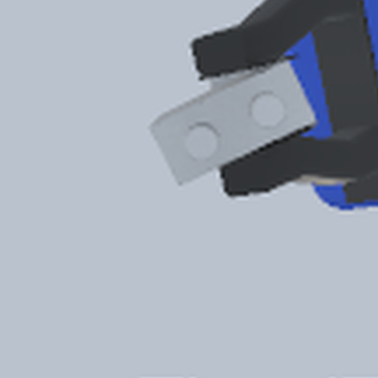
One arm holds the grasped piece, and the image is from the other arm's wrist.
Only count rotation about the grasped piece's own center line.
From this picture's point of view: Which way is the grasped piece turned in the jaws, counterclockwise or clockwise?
Counterclockwise

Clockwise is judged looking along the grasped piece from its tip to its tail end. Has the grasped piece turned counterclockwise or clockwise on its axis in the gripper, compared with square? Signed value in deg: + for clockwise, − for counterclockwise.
-13

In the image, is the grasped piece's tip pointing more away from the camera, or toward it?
Toward

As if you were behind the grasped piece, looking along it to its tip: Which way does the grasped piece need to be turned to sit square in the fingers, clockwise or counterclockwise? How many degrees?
Counterclockwise, 13 degrees
